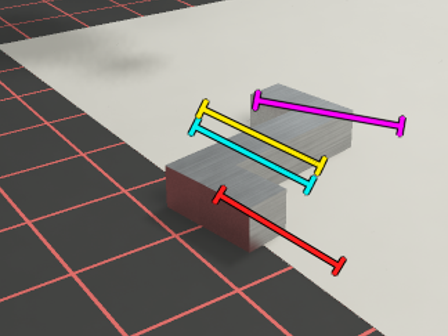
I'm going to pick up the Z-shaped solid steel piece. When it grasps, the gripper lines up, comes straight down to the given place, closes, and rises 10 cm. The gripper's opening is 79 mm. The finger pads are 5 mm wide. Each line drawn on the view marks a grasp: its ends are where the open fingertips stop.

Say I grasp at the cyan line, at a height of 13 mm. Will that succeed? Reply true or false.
true
